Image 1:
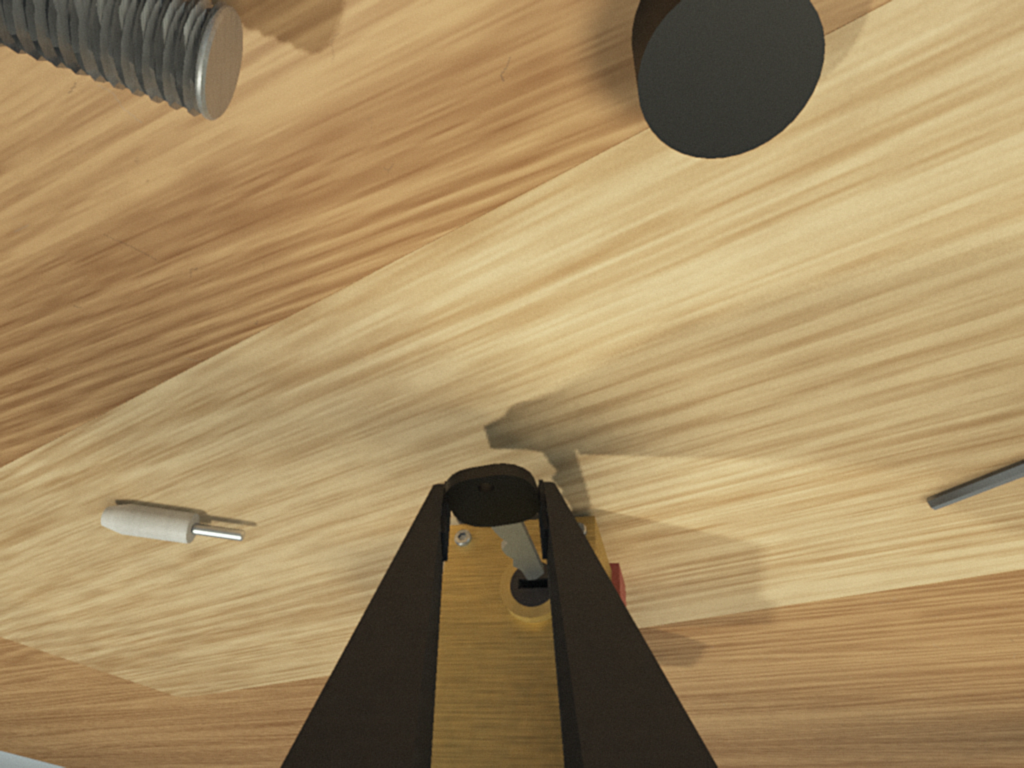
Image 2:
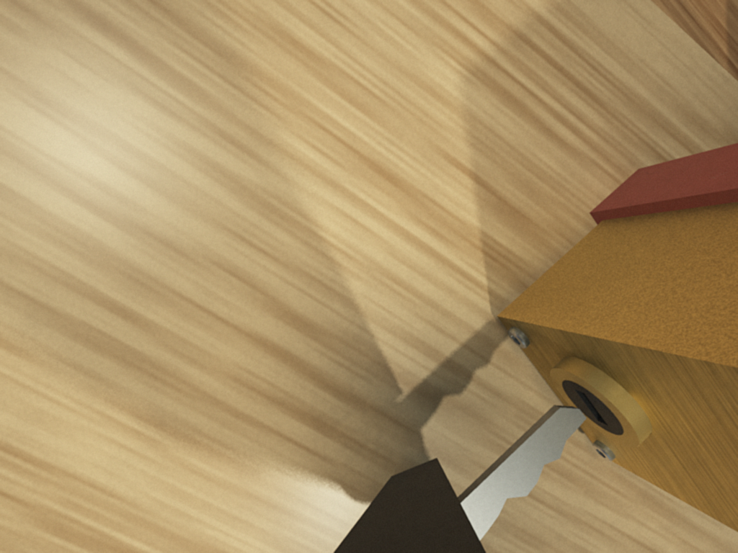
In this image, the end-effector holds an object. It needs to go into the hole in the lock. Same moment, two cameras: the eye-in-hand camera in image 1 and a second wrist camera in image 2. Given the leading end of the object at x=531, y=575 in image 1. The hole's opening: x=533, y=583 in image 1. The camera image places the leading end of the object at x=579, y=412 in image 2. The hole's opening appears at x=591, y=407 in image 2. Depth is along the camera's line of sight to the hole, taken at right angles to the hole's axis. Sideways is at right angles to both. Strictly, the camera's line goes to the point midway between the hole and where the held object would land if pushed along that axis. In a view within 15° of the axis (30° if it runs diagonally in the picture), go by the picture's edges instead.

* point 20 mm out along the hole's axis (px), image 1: x=517, y=552
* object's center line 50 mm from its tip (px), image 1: x=487, y=484
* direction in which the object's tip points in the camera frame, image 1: [0.24, 0.66, 0.71]
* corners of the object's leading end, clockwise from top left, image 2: x=572, y=406, x=579, y=408, x=586, y=418, x=579, y=415
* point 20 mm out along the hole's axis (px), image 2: x=523, y=474
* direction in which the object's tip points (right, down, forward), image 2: [0.76, -0.63, 0.15]
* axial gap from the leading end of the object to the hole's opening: 2 mm
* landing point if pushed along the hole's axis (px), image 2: x=586, y=404
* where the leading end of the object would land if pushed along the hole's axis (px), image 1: x=533, y=579
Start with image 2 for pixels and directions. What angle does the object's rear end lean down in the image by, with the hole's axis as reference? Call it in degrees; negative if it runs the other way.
-0.5
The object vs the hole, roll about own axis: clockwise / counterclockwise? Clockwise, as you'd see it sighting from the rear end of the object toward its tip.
counterclockwise
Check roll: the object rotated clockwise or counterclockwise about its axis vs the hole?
counterclockwise
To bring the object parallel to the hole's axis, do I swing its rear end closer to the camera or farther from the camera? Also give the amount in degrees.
closer, 0.2°
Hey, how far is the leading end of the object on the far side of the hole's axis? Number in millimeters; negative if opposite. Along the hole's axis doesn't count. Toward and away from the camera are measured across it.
+1
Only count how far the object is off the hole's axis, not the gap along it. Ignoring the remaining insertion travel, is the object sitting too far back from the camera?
Yes.
